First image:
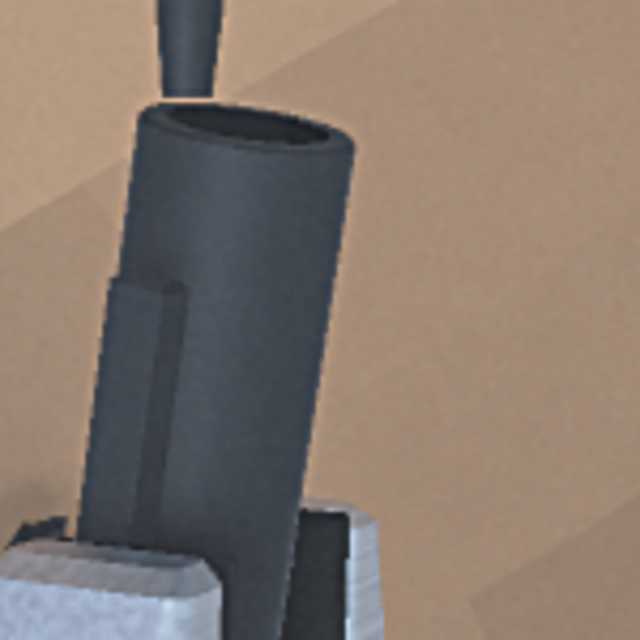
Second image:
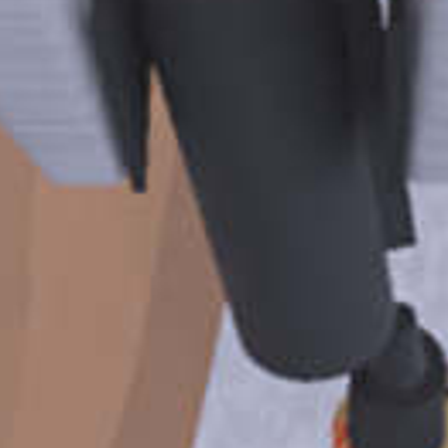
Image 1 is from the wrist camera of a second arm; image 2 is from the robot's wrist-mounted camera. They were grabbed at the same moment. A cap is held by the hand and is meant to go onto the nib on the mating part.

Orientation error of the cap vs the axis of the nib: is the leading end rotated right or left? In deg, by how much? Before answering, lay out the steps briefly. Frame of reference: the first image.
Leading end at (248, 124)
20 mm back along its center line: (200, 454)
If it were straight, that would be at (236, 471)
The difference has a component of 36.0 px left
At about 17.13 px/mm, that's 36.0 / 17.13 = 2.1 mm
Its tail end leans asin(2.1 / 20) = 6° that way, so its leading end points right
Answer: 6° right

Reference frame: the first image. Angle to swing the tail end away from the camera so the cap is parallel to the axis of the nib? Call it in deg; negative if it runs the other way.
-10

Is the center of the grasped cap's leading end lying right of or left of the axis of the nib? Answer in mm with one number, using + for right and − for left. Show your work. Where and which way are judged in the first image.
Leading end at (248, 124), nib at (186, 97)
Gap along the axis ≈ 1.4 mm
Pushed straight on, it lands at (249, 100)
Its miss has a component of 62.3 px right
Scale that way ≈ 17.93 px/mm
Offset = 62.3 / 17.93 = 3.5 mm
Answer: 3.5

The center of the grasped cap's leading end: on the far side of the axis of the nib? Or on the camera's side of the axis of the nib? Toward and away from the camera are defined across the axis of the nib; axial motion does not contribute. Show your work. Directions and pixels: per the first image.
The first image: leading end at (248, 124), nib at (186, 97)
The second image: leading end at (316, 317), nib at (399, 316)
Let g be the gap along the axis, d the offset away from the first image's camera, and s the offset to the right in the first image
s ≈ 3.5 mm
In the first image it looks 1.4 mm out along the axis: 1.0 g + 0.01 d = 1.4
In the second image it looks -6.5 mm across the axis (right is positive): -0.91 d - 0.4 s = -6.5
Solving: g = 1.3 mm, d = 5.6 mm
Answer: far side
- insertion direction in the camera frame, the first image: [0.04, -1.00, -0.06]
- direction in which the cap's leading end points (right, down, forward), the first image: [0.15, -0.96, -0.23]
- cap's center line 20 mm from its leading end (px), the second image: (274, 146)
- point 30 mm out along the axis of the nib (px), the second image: (404, 106)
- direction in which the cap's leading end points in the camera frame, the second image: [0.12, 0.47, 0.88]
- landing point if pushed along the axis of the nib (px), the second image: (316, 325)

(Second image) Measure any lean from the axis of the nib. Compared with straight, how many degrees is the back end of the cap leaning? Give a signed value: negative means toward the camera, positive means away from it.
+10°
